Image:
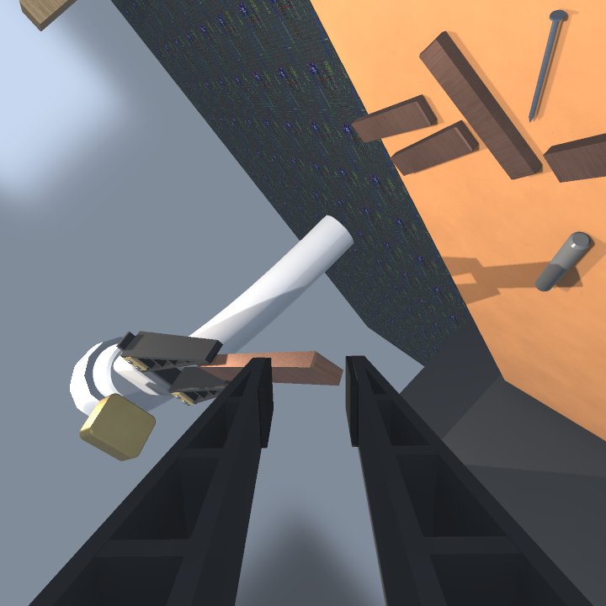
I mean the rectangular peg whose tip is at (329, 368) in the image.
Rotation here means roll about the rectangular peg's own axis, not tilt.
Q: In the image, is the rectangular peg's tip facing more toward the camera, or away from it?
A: Toward
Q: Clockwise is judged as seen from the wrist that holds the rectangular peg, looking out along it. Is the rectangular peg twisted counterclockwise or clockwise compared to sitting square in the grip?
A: Clockwise
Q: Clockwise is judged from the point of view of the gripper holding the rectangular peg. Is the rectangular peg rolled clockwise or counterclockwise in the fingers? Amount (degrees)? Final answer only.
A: 11° clockwise
